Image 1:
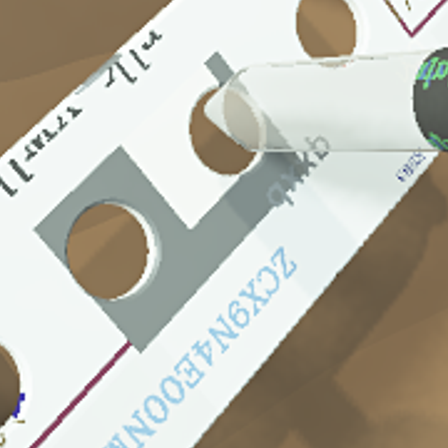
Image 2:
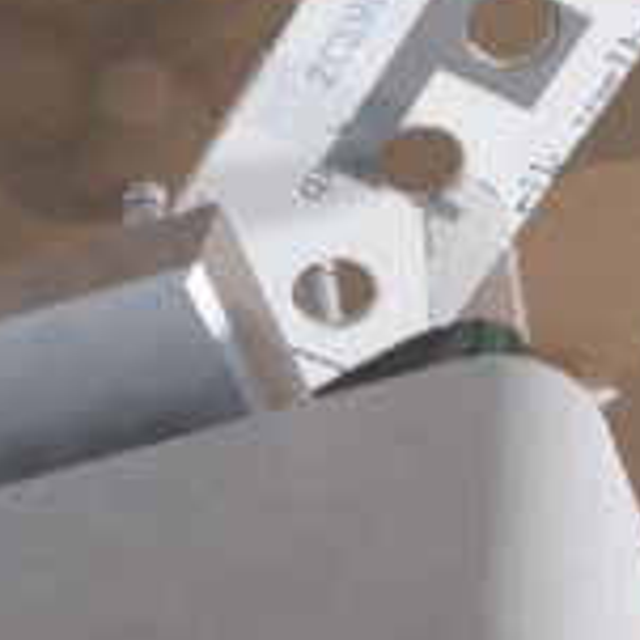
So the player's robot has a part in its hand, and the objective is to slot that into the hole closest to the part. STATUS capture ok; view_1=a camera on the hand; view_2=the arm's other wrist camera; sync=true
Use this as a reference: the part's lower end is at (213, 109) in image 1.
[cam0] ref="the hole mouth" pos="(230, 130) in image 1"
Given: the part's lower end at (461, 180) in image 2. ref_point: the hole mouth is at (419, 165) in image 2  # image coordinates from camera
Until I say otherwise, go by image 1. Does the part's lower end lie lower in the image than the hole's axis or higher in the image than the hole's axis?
Higher

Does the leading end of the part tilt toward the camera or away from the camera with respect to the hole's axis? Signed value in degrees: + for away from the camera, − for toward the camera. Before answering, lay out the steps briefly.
If it were straight, the part would be seen about 31° from end-on
It's seen about 35° from end-on
Its tail end leans 35 - 31 = 4° away from the camera, so its leading end points toward the camera
Answer: -4

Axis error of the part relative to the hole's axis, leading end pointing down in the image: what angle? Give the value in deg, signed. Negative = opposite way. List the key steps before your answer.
Leading end at (213, 109)
30 mm back along its center line: (412, 101)
If it were straight, that would be at (390, 66)
The difference has a component of 39.1 px down in the image
At about 11.6 px/mm, that's 39.1 / 11.6 = 3.4 mm
Its tail end leans asin(3.4 / 30) = 7° that way, so its leading end points up in the image
Answer: -7

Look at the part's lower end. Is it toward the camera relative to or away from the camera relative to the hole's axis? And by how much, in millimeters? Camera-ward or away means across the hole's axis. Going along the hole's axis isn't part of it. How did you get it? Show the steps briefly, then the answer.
Image 1: leading end at (213, 109), hole at (230, 130)
Image 2: leading end at (461, 180), hole at (419, 165)
Let g be the gap along the axis, d the offset away from image 1's camera, and s the offset downward in image 1
s ≈ -2.6 mm
In image 1 it looks -1.3 mm out along the axis: 0.53 g + 0.85 d + 0.01 s = -1.3
In image 2 it looks 3.9 mm across the axis (right is positive): -0.95 d - 0.3 s = 3.9
Solving: g = 2.9 mm, d = -3.3 mm
Answer: Toward, 3.3 mm
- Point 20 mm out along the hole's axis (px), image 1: (339, 107)
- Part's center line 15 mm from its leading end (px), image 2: (469, 250)
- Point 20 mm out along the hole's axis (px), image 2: (447, 269)
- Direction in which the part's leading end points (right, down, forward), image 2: [-0.10, -0.43, 0.90]
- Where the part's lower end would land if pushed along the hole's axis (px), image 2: (457, 167)
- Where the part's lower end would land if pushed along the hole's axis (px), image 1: (199, 113)

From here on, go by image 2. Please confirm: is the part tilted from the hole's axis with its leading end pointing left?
No

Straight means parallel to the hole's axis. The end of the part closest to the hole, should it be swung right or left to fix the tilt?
It should be swung left.
